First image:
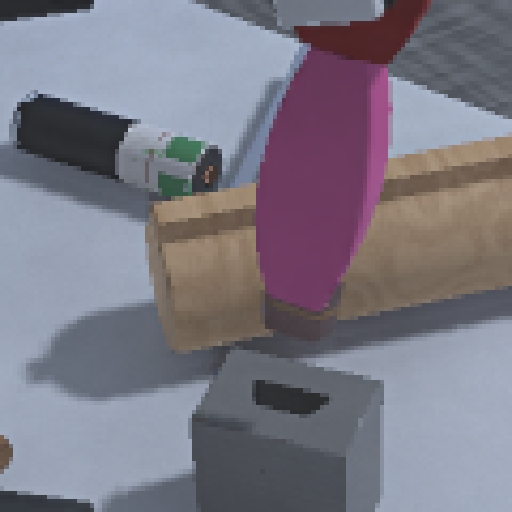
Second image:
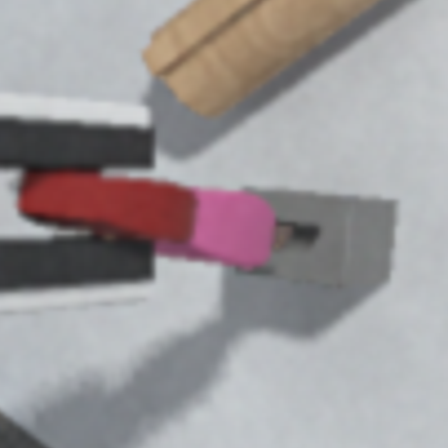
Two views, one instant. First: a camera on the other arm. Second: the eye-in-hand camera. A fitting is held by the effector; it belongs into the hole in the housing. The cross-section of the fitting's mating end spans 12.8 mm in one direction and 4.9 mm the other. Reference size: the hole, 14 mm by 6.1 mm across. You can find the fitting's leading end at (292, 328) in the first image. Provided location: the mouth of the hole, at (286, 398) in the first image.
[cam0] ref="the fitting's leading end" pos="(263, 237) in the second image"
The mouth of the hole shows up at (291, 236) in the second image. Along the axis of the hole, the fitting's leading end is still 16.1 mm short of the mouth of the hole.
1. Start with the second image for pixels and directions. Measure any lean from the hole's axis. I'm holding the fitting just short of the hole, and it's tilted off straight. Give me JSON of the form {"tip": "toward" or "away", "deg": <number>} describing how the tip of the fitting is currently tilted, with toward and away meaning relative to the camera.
{"tip": "away", "deg": 10}
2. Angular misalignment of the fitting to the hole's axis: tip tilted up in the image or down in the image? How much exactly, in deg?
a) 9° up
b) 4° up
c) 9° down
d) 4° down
d
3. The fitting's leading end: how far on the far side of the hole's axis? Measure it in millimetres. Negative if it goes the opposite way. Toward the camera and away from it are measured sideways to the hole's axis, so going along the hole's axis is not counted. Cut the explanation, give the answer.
-2
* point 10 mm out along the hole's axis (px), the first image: (284, 354)
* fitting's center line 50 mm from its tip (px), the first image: (344, 59)
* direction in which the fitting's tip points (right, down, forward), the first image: [-0.10, 0.80, 0.59]
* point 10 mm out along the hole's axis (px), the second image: (269, 236)
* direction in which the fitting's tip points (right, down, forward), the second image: [0.39, 0.10, 0.91]
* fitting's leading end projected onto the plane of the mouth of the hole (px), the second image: (298, 236)
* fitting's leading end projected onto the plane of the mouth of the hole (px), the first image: (295, 400)
